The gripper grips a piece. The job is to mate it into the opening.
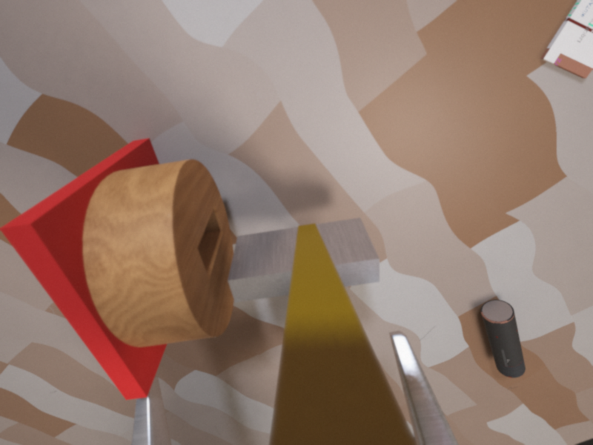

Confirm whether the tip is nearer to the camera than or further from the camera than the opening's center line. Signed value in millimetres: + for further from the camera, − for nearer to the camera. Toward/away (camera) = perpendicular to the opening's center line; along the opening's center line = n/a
+7.2
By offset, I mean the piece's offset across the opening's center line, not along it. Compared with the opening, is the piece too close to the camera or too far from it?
Too far
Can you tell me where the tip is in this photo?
[236, 266]
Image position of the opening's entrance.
[212, 238]
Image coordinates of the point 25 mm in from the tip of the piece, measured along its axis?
[293, 258]
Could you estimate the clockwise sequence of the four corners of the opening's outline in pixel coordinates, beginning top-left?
[215, 207], [222, 230], [208, 275], [198, 248]
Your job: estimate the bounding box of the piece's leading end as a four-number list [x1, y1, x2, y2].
[227, 235, 243, 302]
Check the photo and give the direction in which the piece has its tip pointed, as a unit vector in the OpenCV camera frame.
[-0.99, 0.15, 0.04]
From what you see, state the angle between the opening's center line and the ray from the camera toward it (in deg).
73
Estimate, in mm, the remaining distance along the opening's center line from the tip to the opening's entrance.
6.6 mm
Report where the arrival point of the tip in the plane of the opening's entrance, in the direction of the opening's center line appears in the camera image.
[221, 268]
